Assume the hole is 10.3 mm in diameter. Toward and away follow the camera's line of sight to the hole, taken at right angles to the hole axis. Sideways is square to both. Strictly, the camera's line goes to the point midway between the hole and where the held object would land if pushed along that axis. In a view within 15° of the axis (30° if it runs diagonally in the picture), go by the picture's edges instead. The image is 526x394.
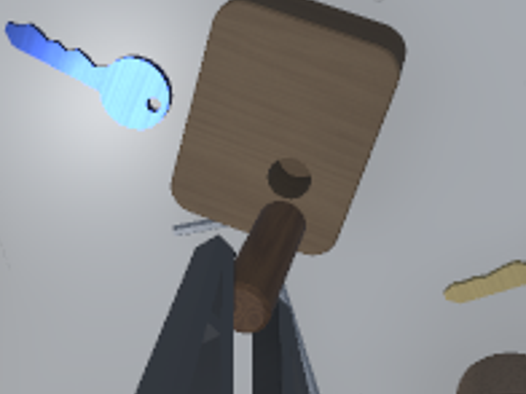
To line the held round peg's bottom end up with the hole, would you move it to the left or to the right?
Left
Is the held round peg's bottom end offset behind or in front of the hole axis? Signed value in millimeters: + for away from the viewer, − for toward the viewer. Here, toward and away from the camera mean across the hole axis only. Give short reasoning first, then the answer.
Tip at [282, 221], hole at [289, 178]
Gap along the axis ≈ 27.7 mm
Pushed straight in, it lands at [306, 169]
Its miss has a component of 15.3 px toward the viewer
Scale that way ≈ 4.0 px/mm
Offset = 15.3 / 4.0 = 3.8 mm
Answer: -3.8
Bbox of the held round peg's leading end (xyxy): [263, 203, 302, 239]
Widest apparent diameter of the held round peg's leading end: 40 px
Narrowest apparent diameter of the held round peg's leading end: 35 px
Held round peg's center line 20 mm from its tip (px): [260, 268]
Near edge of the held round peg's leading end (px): [290, 205]
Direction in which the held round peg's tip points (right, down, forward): [0.27, -0.44, 0.86]
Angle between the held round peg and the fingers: 17 degrees
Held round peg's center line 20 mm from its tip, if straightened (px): [260, 269]
